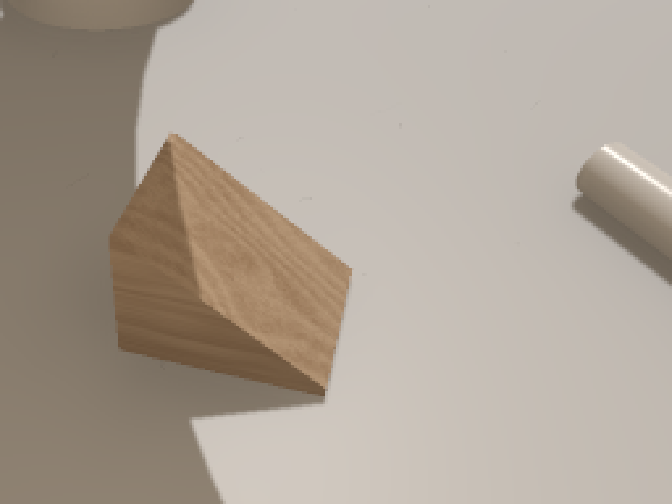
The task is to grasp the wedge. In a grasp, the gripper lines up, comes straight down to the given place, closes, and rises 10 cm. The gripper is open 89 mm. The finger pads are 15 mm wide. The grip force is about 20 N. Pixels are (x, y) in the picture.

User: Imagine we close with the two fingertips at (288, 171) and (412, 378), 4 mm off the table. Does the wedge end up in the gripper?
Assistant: No.
